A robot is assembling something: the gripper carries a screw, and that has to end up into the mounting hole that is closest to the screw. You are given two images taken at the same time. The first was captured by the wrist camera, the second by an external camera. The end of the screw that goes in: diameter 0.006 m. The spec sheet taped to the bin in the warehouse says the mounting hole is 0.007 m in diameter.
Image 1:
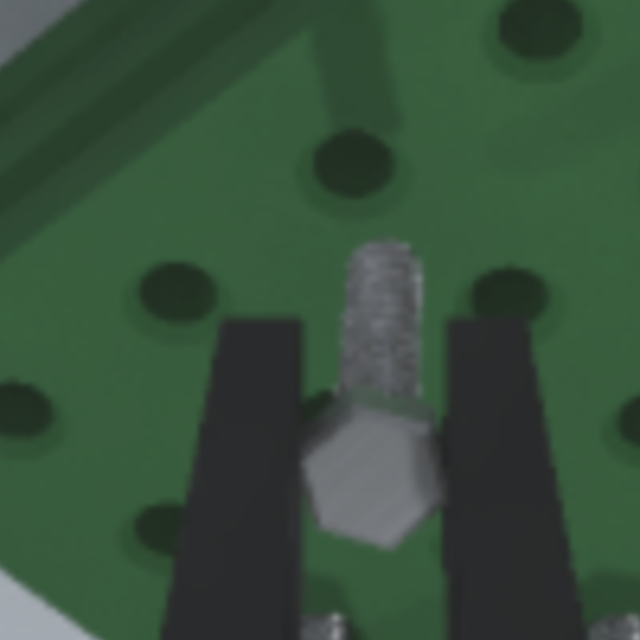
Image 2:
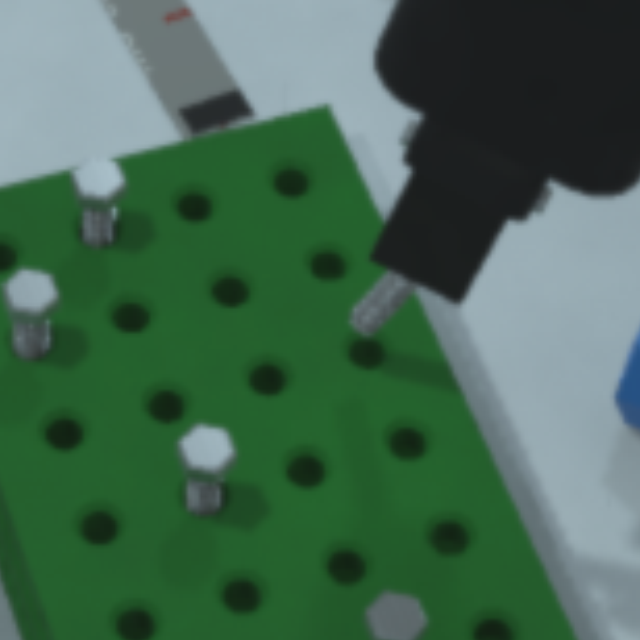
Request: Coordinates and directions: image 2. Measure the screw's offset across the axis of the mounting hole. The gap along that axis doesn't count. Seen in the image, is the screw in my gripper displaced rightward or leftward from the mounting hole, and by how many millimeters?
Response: Leftward, 1.3 mm

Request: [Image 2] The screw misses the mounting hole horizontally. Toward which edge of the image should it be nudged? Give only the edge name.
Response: right

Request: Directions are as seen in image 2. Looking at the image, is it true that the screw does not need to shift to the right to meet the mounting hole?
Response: No

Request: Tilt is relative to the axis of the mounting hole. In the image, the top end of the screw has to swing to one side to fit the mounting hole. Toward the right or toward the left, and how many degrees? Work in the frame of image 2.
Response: Toward the left, 20°

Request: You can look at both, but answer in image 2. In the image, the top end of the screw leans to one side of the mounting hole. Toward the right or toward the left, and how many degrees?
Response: Toward the right, 20°

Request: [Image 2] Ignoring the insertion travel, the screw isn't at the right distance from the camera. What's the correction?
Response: Move it farther from the camera.

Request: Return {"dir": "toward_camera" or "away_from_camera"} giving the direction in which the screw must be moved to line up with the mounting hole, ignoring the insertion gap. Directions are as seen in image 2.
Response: {"dir": "away_from_camera"}

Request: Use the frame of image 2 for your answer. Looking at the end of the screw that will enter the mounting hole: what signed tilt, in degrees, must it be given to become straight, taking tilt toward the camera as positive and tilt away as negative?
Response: 5°
